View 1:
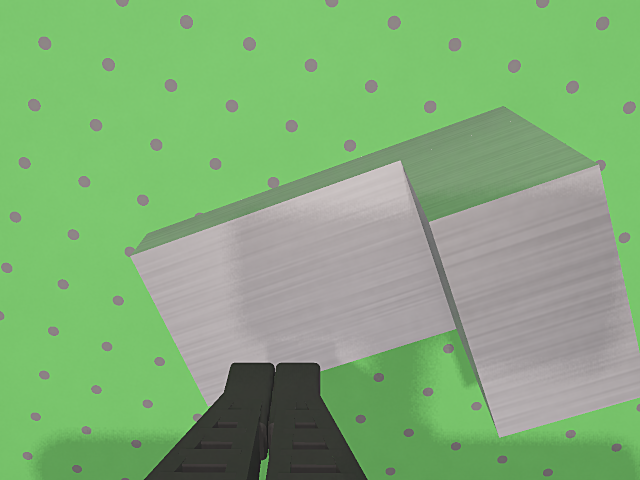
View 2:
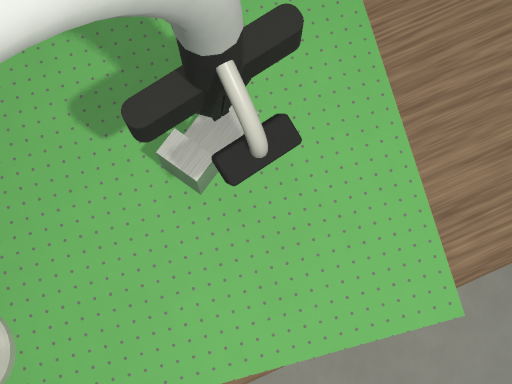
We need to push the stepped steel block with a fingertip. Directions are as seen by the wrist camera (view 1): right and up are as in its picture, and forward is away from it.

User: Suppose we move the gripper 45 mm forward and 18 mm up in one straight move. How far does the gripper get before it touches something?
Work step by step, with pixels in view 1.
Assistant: Path of the gripper's tip: [275, 378] to [289, 272]
Height above the table: 52 mm to 4 mm
After 38 mm, a finger hits the stepped steel block at [319, 300].
Answer: About 38 mm

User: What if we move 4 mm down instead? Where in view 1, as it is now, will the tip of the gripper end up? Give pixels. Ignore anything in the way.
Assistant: [275, 399]

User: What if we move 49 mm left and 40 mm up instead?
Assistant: [16, 165]
